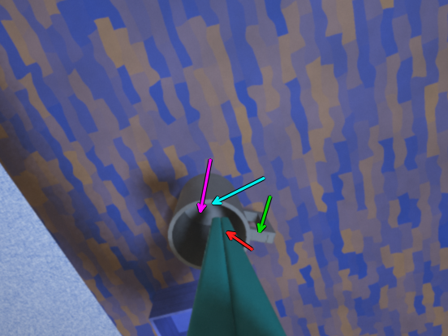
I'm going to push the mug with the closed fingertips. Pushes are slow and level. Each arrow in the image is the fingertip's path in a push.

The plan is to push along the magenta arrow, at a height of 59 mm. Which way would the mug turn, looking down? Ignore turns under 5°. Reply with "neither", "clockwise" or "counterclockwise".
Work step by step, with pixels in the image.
The push goes from (210, 159) to (200, 211).
In the image, it goes mostly down.
The center of mass is at (214, 214). Projected to the push's height, it's at (215, 227).
The push's line passes left of the center of mass.
Pushing down, left of the center of mass, turns it counterclockwise.
Answer: counterclockwise
